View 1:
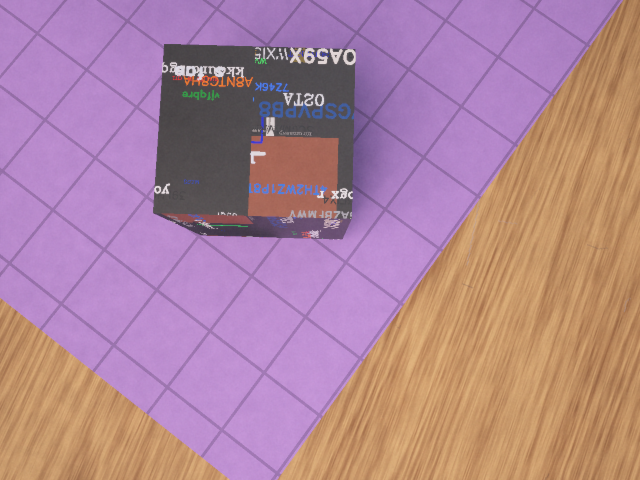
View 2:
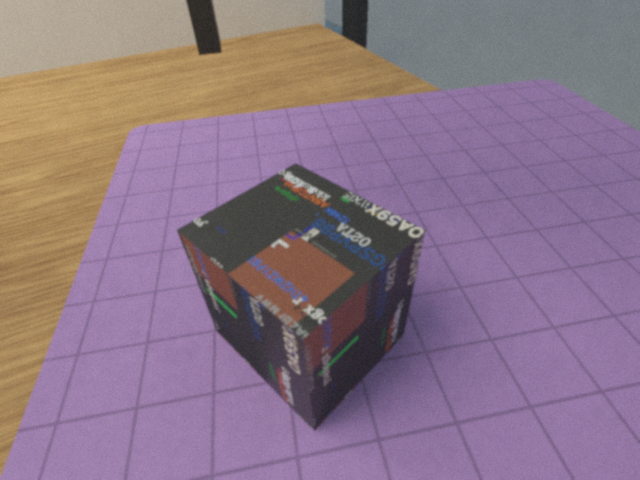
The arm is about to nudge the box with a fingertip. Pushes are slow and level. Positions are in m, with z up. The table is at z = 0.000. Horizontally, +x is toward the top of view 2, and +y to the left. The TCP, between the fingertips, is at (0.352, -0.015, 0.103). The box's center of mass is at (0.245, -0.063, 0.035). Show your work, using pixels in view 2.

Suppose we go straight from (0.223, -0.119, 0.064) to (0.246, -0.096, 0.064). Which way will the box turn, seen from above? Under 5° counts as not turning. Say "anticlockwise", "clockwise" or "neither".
Center of mass: (304, 289)
Path: (461, 278) to (384, 234)
Looking along the push, its line passes 0.024 m right of the center of mass.
Pushing on the right turns it counterclockwise.
Answer: anticlockwise
